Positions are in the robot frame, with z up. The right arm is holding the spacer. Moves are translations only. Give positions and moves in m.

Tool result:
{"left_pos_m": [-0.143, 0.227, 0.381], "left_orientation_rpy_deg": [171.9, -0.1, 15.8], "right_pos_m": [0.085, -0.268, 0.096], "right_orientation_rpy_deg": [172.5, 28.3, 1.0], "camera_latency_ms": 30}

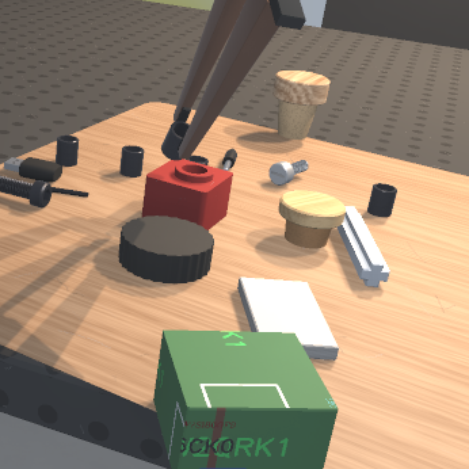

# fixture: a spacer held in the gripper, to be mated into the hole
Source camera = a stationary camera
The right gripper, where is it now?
[0.085, -0.268, 0.096]
